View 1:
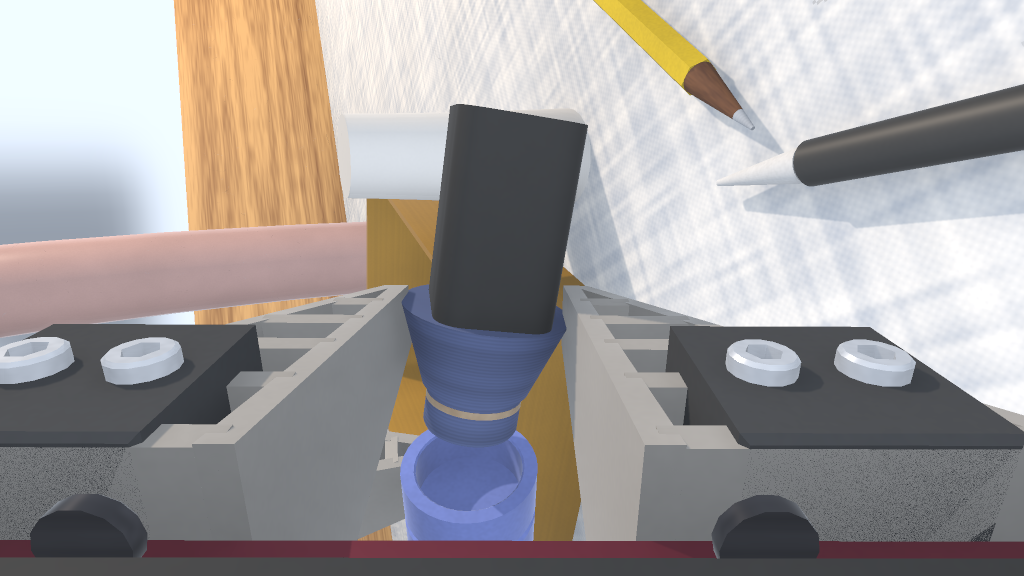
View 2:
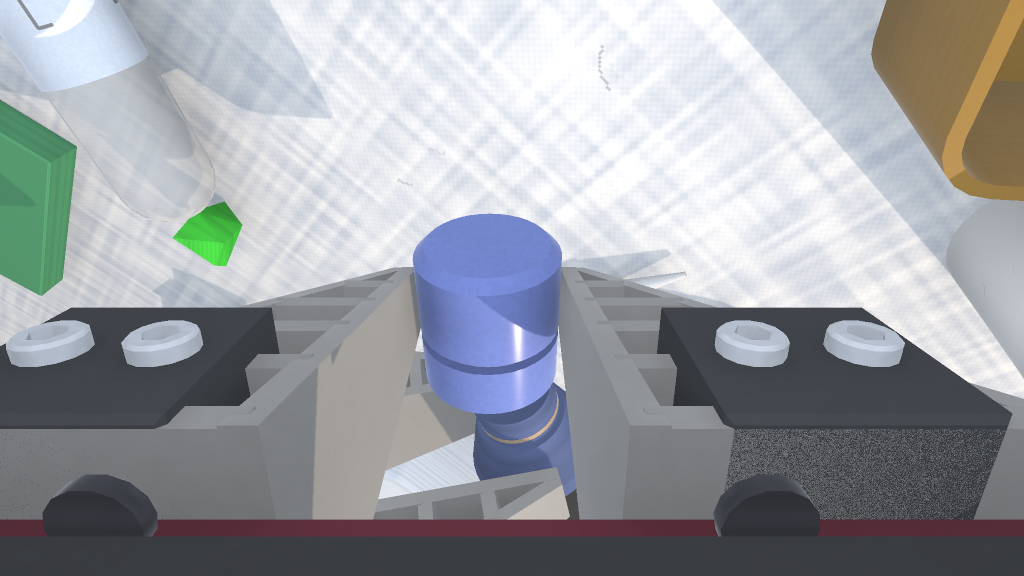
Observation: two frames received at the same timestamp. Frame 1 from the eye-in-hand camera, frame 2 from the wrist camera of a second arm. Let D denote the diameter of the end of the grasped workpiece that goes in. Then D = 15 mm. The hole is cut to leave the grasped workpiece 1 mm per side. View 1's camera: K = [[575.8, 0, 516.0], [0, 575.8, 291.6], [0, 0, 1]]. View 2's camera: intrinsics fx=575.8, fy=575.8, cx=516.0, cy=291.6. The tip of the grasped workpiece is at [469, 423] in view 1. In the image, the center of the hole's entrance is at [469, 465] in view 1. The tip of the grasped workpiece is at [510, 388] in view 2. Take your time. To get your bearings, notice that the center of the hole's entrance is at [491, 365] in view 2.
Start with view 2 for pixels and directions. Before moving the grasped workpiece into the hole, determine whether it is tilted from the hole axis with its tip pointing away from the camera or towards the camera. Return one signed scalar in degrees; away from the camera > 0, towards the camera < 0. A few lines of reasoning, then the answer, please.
Tip at [510, 388]
20 mm back along its center line: [534, 444]
If it were straight, that would be at [510, 462]
The difference has a component of 13.8 px away from the camera
At about 4.06 px/mm, that's 13.8 / 4.06 = 3.4 mm
Its back end leans asin(3.4 / 20) = 10° that way, so its tip points towards the camera
Answer: -10
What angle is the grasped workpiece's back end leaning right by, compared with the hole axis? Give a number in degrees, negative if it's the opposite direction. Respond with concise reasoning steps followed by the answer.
Tip at [510, 388]
20 mm back along its center line: [534, 444]
If it were straight, that would be at [510, 462]
The difference has a component of 24.7 px right
At about 5.04 px/mm, that's 24.7 / 5.04 = 4.9 mm
Its back end leans asin(4.9 / 20) = 14° that way, so its tip points left
Answer: 14
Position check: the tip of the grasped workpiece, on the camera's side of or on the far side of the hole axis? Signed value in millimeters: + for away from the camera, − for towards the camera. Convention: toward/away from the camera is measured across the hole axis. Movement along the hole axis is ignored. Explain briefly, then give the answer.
View 2: tip at [510, 388], hole at [491, 365]
View 1: tip at [469, 423], hole at [469, 465]
Let g be the gap along the axis, d the offset away from view 2's camera, and s the offset to the right in view 2
s ≈ 3.2 mm
In view 2 it looks 4.1 mm out along the axis: 0.74 g - 0.67 d + 0.01 s = 4.1
In view 1 it looks 0.2 mm across the axis (right is positive): 1.0 d - 0.07 s = 0.2
Solving: g = 5.9 mm, d = 0.4 mm
Answer: 0.4
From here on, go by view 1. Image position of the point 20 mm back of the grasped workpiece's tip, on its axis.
[487, 304]
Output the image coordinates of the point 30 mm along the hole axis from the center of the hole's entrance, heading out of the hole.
[465, 307]
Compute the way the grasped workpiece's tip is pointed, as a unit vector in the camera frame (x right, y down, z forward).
[-0.15, 0.95, 0.26]
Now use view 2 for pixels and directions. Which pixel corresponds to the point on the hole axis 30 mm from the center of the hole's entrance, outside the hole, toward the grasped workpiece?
[495, 477]
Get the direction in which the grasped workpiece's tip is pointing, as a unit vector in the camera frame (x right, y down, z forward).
[-0.24, -0.68, -0.69]
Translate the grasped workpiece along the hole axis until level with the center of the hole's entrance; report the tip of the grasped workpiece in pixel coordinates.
[510, 363]
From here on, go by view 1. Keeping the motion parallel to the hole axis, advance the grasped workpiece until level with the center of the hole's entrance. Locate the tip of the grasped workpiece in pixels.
[470, 450]
